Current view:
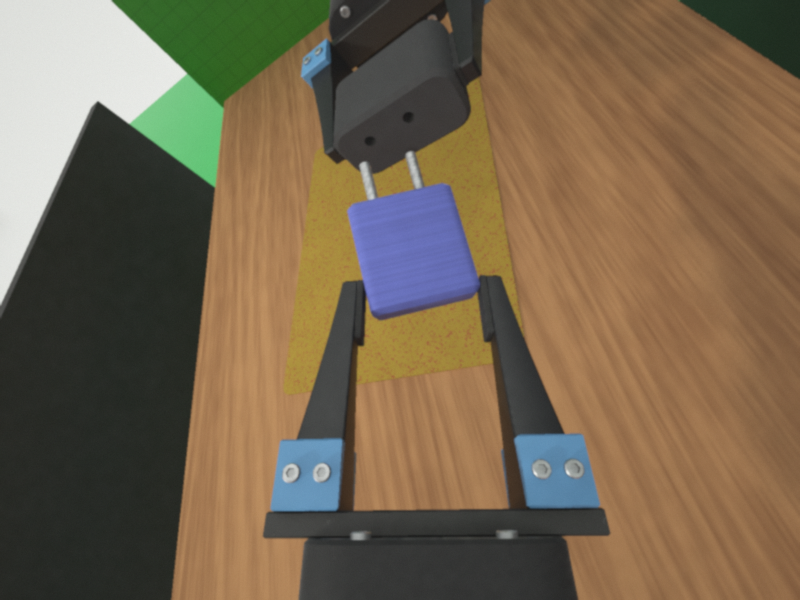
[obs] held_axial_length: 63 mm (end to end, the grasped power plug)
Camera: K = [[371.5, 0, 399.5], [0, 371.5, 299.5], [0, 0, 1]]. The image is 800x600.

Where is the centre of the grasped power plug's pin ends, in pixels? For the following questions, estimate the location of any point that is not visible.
(387, 158)
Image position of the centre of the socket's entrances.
(388, 129)
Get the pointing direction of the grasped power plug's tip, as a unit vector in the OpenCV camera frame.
[-0.24, -0.95, 0.22]
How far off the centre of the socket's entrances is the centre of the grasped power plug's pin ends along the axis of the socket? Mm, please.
10.6 mm
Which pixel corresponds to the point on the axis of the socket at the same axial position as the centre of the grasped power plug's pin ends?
(389, 147)
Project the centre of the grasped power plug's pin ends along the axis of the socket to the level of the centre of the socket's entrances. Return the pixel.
(386, 140)
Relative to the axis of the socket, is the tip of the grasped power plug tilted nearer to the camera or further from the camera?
nearer
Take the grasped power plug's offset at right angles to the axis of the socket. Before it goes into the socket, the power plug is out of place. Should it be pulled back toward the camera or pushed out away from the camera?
Pulled back
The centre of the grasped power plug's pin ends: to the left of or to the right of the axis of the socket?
left
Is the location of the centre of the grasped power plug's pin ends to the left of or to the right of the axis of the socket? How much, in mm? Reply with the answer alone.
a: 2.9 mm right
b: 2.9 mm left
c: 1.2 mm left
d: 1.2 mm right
c
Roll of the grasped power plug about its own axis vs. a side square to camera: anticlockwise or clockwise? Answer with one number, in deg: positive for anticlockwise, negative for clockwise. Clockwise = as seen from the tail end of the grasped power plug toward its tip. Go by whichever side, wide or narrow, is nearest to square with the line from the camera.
-5.8
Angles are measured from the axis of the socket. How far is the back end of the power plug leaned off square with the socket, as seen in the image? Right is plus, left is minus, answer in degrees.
10.9°
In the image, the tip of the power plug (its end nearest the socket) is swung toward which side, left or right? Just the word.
left
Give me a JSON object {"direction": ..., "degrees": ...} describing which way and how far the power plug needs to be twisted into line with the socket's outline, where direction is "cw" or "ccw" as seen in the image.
{"direction": "ccw", "degrees": 30.4}
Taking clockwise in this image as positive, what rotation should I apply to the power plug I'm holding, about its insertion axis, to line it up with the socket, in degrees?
-30.4°
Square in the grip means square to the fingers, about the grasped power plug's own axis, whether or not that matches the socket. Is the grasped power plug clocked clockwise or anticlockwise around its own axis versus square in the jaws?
clockwise
